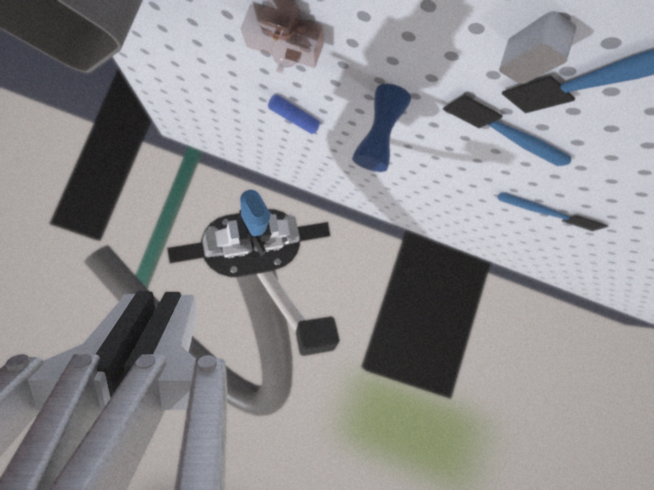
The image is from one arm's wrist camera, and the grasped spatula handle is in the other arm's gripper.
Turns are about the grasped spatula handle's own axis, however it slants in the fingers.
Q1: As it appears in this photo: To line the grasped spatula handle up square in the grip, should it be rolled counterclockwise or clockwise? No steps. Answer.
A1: Clockwise

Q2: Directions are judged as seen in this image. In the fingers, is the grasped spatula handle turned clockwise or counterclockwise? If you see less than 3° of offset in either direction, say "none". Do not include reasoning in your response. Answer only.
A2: Counterclockwise

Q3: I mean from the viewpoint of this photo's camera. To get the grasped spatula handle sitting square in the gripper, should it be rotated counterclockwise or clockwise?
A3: Clockwise
